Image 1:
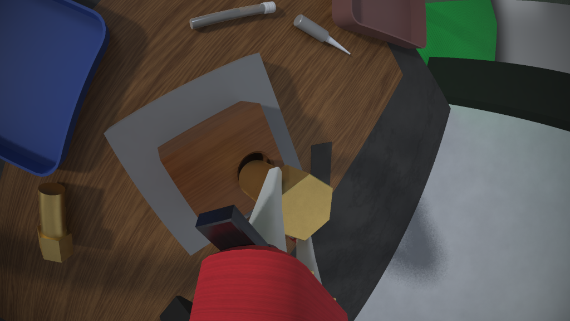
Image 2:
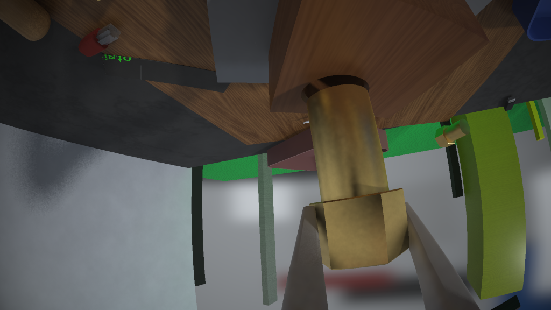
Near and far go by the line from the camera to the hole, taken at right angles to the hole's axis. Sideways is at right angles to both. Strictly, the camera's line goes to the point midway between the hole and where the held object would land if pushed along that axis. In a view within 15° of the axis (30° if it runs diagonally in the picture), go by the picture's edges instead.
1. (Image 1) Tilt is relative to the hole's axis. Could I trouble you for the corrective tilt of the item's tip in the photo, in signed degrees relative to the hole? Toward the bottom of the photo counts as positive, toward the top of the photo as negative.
-2.5°

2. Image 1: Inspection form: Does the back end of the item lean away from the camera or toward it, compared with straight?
The back end leans 3.8° toward the camera.

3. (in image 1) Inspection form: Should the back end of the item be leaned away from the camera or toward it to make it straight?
The back end should be leaned 3.8° away from the camera.

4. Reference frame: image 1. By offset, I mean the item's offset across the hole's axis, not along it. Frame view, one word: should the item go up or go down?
up
